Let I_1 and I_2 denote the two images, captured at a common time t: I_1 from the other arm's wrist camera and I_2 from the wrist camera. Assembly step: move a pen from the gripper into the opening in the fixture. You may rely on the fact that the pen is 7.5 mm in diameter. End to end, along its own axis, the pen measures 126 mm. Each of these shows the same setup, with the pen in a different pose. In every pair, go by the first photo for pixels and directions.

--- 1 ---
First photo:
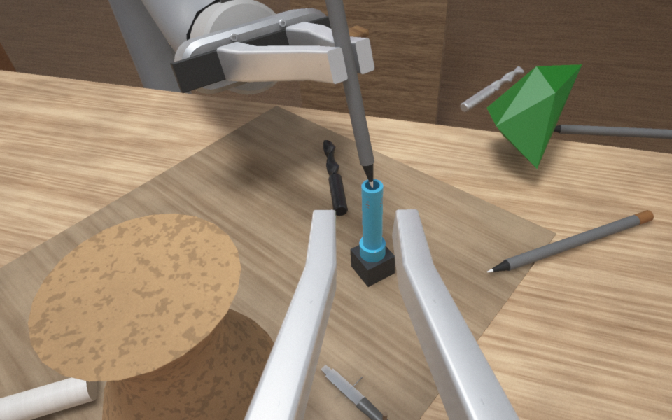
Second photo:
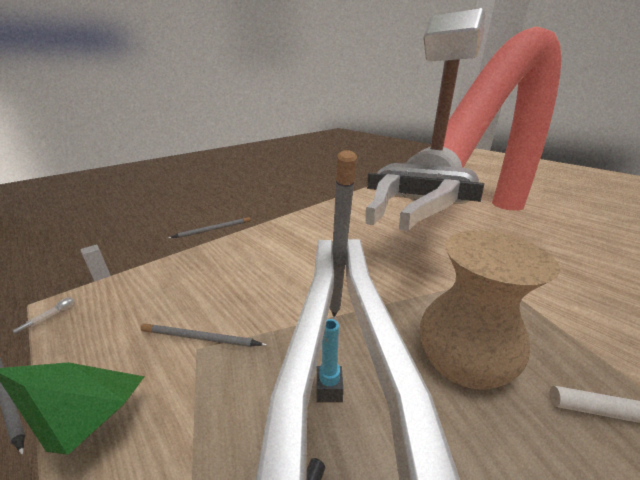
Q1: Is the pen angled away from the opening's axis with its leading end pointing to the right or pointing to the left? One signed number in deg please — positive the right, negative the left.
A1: 10
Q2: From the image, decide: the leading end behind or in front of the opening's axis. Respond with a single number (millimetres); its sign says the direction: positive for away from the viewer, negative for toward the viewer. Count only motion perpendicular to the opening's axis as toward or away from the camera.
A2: -5
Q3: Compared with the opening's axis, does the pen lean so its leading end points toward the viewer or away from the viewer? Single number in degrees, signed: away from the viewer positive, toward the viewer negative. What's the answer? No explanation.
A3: -15
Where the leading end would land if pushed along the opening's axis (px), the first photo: (372,190)
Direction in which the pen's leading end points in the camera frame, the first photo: [0.22, 0.86, 0.46]

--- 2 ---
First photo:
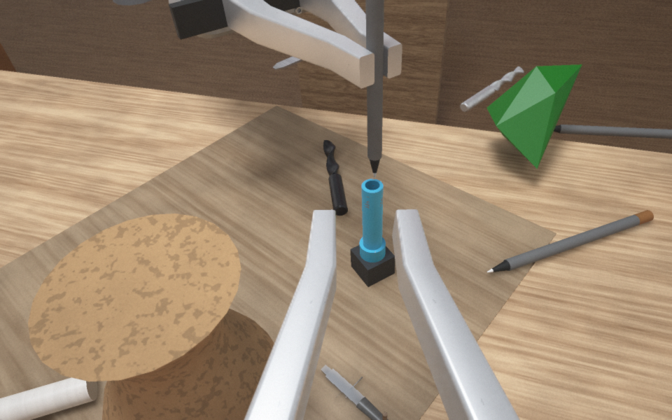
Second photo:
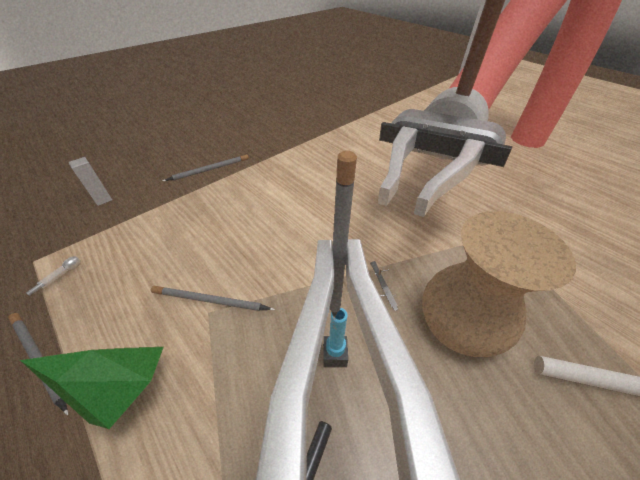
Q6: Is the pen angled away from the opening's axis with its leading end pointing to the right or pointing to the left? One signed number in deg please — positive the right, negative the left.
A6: 0
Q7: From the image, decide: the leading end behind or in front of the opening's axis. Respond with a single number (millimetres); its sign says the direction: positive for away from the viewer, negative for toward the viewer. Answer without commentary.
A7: 5
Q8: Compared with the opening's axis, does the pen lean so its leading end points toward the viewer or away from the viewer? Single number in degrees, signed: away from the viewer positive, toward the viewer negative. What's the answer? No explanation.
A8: 0
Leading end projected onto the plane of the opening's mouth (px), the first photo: (374,179)
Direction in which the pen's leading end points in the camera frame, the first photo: [0.06, 0.72, 0.69]
